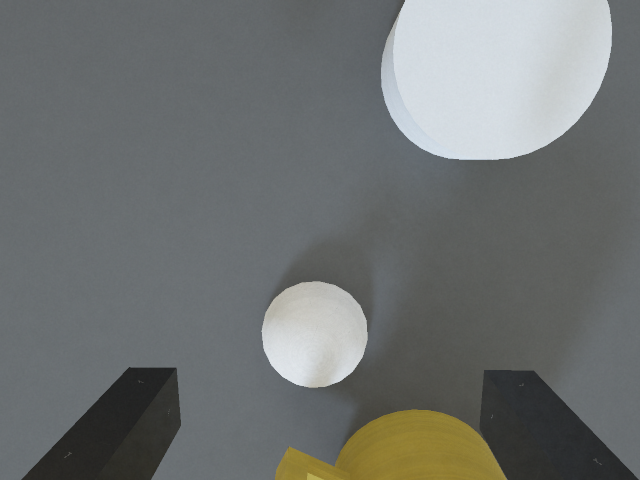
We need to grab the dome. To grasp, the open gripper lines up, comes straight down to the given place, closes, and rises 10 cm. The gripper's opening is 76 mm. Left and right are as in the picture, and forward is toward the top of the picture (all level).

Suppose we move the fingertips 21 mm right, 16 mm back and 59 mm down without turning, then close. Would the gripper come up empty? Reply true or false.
true
